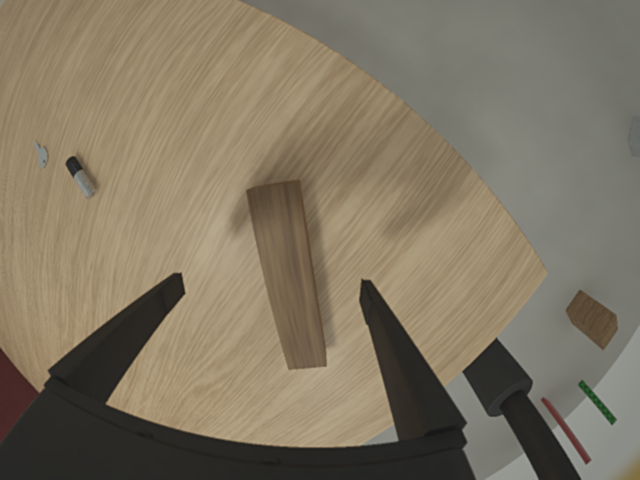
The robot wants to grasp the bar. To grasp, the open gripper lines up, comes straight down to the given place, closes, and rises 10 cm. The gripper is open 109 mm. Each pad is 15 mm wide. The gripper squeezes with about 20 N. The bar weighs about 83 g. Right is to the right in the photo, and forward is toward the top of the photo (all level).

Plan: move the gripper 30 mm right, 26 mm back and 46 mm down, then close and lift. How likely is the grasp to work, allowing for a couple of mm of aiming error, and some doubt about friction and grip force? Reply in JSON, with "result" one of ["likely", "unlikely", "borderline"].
{"result": "likely"}
